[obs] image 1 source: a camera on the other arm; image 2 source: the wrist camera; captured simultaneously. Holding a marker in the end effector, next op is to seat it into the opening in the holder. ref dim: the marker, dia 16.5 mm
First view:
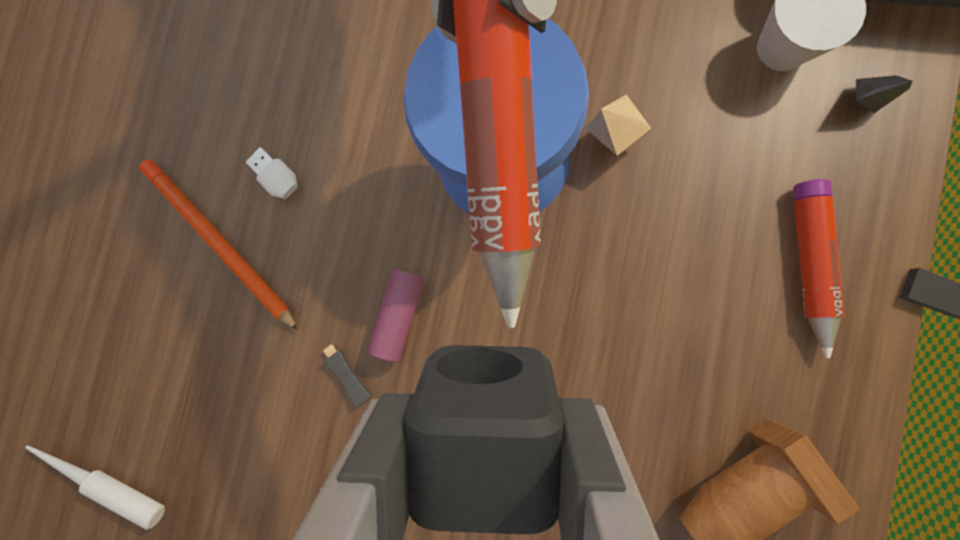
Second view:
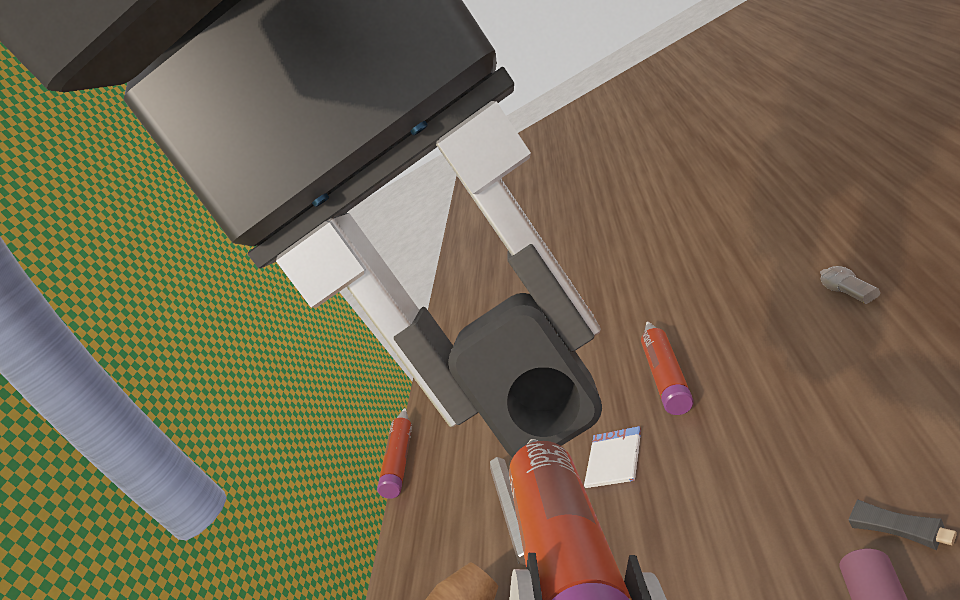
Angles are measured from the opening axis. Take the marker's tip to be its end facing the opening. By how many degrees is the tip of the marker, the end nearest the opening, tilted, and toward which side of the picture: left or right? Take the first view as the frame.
5° to the right
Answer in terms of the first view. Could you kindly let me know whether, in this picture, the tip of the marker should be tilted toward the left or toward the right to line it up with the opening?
The tip should be tilted toward the left.
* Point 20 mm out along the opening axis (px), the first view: (480, 284)
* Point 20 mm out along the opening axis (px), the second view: (545, 427)
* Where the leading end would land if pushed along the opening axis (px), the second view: (532, 431)
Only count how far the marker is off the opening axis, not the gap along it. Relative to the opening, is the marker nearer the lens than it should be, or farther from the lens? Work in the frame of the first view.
Farther
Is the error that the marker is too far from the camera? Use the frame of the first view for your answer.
Yes
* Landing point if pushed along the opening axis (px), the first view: (510, 356)
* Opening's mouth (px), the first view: (479, 364)
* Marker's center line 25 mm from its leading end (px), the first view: (504, 225)
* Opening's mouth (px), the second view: (543, 402)
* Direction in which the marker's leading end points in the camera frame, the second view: [-0.04, -0.18, 0.98]
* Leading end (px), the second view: (532, 441)
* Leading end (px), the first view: (511, 326)
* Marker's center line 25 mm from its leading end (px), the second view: (544, 480)
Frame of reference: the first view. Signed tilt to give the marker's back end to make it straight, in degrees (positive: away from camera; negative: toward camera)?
-3°
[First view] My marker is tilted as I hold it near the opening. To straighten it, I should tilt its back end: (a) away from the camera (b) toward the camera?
b
